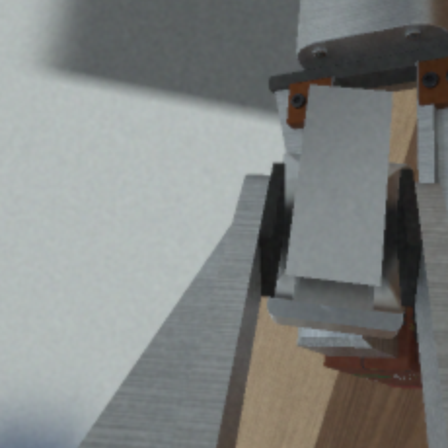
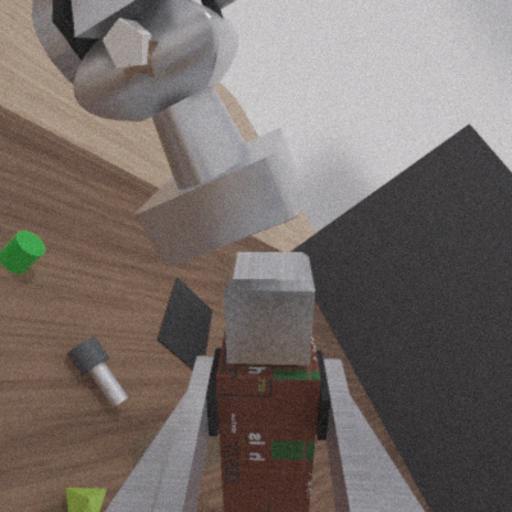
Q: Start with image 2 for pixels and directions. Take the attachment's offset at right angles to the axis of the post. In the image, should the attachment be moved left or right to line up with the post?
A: Right
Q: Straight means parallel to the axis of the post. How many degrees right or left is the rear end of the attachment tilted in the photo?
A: 23° left.
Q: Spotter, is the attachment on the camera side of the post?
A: Yes
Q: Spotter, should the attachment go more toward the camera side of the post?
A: No
